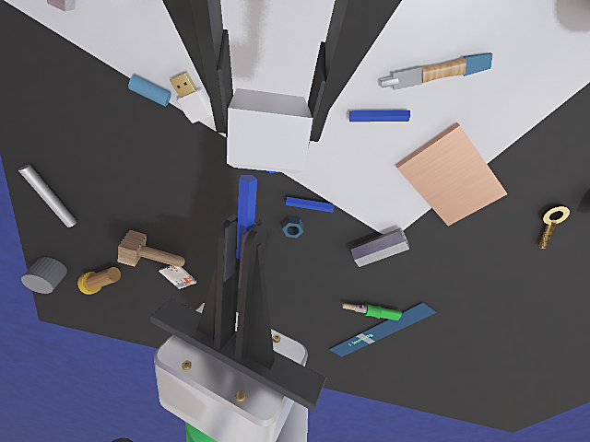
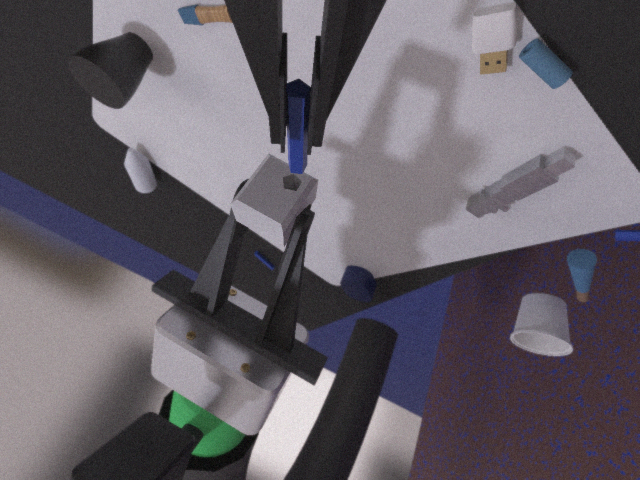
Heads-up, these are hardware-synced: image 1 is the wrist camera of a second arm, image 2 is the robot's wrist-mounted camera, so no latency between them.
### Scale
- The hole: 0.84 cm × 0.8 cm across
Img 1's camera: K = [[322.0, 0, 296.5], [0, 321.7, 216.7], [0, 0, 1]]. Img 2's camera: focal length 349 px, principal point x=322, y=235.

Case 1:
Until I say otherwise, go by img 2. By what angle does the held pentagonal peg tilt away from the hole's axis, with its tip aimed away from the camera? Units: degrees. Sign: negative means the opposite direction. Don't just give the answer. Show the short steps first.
If it were straight, the held pentagonal peg would be seen about 32° from end-on
It's seen about 32° from end-on
Its back end leans 32 - 32 = 0°
Answer: 0
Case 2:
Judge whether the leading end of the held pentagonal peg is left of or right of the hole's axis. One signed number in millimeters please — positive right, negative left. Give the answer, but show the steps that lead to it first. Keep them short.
Tip at x=297, y=166, hole at x=291, y=182
Gap along the axis ≈ 12.6 mm
Pushed straight in, it lands at x=296, y=183
Its miss has a component of 5.0 px right
Scale that way ≈ 2.44 px/mm
Offset = 5.0 / 2.44 = 2.0 mm
Answer: 2.0
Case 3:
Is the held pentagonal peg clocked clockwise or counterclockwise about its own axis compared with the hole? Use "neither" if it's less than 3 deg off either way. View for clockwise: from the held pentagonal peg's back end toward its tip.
counterclockwise
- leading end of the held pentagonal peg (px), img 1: x=247, y=178
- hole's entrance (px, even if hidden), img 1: x=255, y=149
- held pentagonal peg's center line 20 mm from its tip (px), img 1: x=245, y=220
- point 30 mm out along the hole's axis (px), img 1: x=250, y=216
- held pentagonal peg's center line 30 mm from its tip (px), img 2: x=297, y=111
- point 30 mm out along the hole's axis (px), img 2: x=292, y=136
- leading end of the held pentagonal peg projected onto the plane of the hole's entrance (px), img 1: x=249, y=148
